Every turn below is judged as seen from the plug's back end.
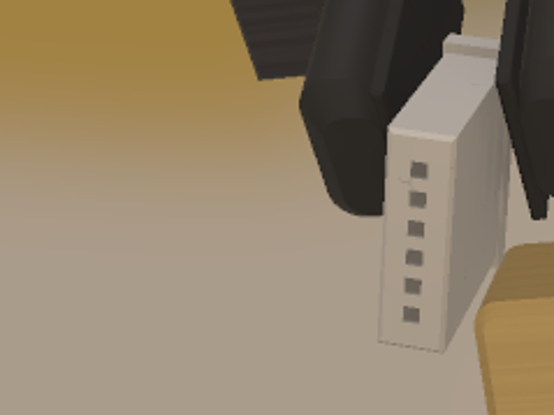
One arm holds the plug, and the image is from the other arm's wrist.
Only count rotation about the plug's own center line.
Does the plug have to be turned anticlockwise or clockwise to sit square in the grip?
Clockwise

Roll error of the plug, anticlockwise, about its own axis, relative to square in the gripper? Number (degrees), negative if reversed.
12.9
